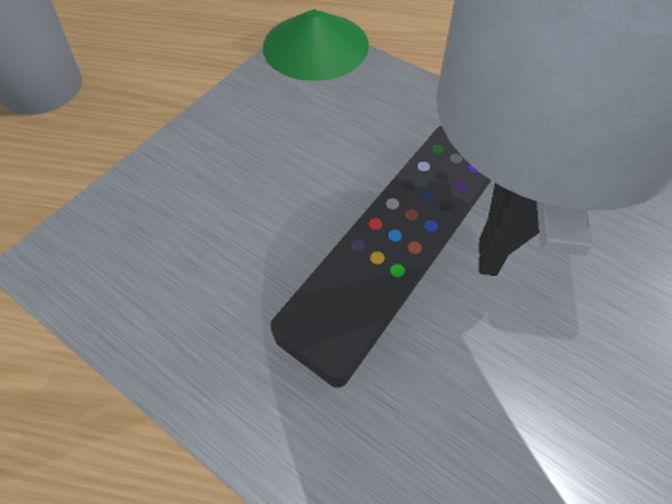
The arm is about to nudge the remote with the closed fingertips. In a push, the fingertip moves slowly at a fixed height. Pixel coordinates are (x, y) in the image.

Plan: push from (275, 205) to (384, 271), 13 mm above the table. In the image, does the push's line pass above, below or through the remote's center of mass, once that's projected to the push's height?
Below it

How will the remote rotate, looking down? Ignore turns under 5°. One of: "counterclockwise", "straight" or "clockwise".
counterclockwise
